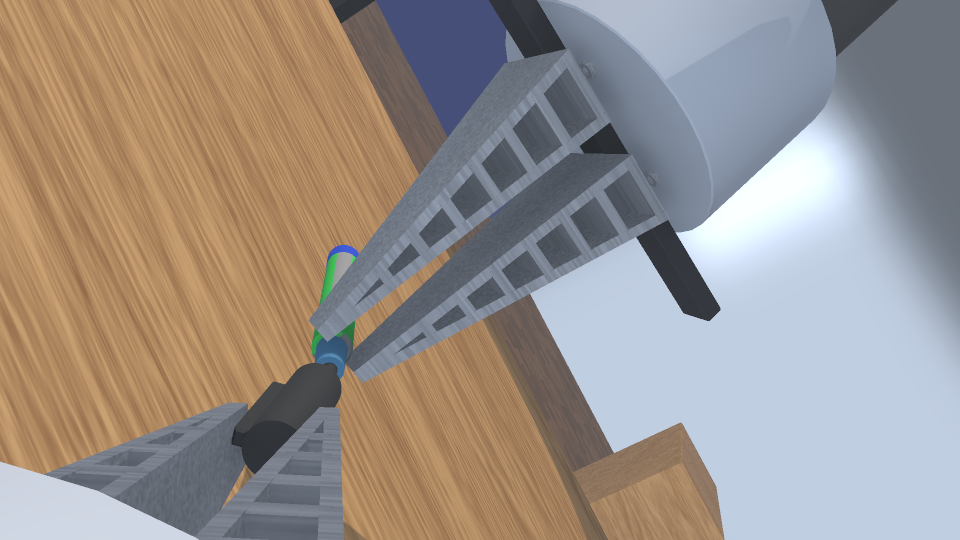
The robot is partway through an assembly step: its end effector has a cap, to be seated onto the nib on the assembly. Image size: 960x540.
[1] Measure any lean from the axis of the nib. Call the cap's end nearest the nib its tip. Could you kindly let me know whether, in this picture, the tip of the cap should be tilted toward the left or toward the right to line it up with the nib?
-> The tip should be tilted toward the left.
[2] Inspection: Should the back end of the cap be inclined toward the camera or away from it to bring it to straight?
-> The back end should be inclined 9° away from the camera.
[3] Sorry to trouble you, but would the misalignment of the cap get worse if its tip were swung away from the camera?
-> Yes
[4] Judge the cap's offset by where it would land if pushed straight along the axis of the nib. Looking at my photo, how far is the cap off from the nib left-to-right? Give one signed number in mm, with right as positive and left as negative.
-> -2 mm
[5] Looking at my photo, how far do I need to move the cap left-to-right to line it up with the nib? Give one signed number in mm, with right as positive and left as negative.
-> +2 mm
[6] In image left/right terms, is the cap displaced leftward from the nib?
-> Yes
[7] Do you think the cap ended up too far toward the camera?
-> Yes
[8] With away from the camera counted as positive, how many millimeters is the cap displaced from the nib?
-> -3 mm
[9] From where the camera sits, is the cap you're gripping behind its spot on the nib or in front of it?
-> In front
